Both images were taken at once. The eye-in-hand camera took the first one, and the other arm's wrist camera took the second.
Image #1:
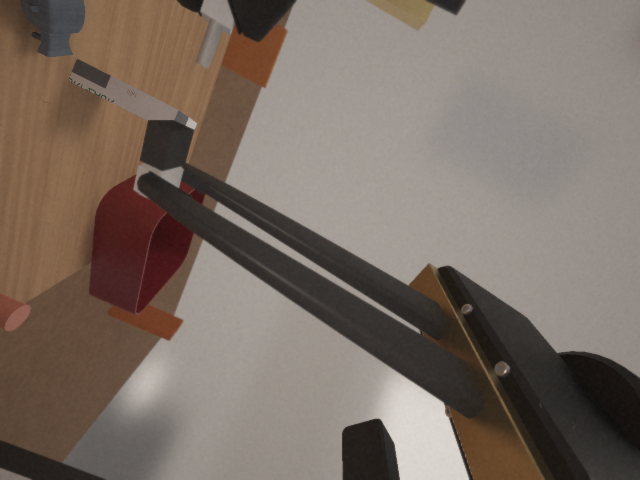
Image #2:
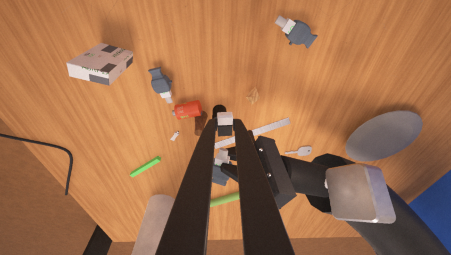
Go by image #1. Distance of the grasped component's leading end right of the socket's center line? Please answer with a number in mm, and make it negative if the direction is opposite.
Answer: +3.7
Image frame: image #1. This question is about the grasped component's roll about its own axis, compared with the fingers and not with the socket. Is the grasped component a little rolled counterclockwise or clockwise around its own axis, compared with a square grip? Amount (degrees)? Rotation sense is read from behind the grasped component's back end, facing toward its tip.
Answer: 22 degrees counterclockwise
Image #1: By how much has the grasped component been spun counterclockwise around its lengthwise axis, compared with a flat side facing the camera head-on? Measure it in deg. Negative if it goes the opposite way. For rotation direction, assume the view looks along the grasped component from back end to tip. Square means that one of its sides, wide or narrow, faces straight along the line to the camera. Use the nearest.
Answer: -4
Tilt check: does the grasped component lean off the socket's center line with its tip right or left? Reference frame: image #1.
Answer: Left
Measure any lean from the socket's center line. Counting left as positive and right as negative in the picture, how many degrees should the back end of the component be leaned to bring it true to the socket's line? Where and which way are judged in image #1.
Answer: 5°
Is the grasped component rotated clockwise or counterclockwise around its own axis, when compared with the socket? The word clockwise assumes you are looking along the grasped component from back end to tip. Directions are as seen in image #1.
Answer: Counterclockwise
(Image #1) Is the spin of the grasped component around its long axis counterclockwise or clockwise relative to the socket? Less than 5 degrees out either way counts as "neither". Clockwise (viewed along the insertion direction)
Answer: Counterclockwise
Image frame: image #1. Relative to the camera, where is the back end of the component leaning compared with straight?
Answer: Away from the camera
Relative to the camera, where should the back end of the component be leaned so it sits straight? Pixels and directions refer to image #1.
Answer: Toward the camera
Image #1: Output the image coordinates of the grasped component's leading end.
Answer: (201, 65)
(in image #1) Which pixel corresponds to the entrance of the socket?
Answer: (172, 125)
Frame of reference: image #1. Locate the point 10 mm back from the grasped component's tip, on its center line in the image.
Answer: (214, 30)
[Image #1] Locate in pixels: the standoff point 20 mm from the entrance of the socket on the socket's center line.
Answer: (189, 57)
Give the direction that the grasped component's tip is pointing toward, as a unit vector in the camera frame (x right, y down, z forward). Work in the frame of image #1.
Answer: [-0.45, 0.85, 0.28]
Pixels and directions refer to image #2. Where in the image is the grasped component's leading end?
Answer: (223, 149)
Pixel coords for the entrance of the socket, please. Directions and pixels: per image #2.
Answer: (224, 133)
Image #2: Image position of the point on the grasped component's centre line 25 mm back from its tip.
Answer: (221, 165)
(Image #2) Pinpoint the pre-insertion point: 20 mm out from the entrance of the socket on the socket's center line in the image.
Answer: (224, 147)
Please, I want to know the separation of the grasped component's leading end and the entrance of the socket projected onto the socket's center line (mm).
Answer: 19.4
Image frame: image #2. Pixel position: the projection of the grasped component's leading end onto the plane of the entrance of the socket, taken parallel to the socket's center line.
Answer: (223, 136)
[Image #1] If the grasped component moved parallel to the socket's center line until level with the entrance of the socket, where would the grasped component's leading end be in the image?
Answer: (185, 130)
